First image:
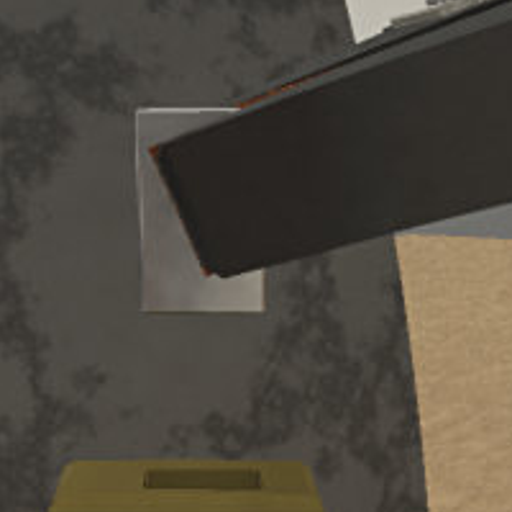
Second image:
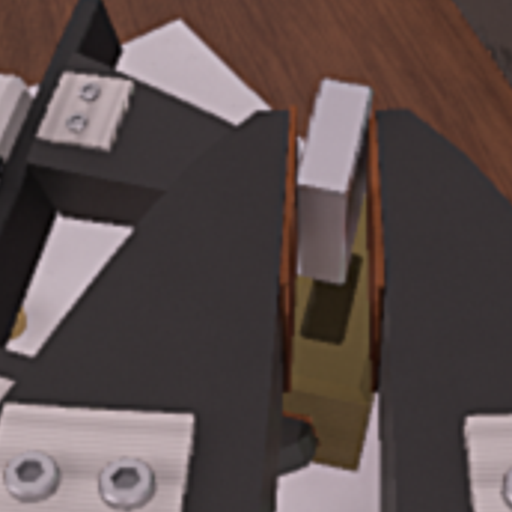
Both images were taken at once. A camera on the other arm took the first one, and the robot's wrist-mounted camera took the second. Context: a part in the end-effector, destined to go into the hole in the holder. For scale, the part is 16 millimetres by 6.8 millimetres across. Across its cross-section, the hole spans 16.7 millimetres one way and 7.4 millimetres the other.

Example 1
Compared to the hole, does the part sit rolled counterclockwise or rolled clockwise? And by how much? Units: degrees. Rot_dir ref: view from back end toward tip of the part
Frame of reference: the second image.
0 degrees
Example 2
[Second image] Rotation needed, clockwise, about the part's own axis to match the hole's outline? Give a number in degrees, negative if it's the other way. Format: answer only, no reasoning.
0
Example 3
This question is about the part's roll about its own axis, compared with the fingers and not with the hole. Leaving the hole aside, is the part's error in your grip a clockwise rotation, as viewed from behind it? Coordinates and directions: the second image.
Yes
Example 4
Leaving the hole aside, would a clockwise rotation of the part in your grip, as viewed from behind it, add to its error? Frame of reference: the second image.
Yes
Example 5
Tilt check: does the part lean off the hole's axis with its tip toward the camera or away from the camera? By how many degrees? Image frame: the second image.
0 degrees
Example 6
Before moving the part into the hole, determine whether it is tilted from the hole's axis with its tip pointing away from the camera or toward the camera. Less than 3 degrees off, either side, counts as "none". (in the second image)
none
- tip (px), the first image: (202, 309)
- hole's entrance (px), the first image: (203, 479)
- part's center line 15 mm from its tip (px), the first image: (200, 197)
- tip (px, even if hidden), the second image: (332, 231)
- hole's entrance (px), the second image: (331, 295)
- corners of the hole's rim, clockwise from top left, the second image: (321, 246), (364, 255), (342, 346), (298, 337)
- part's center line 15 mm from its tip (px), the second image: (333, 180)
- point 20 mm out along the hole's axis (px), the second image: (332, 243)
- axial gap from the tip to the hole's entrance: 24.2 mm
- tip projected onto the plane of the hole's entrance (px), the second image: (332, 295)
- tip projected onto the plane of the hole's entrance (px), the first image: (203, 479)
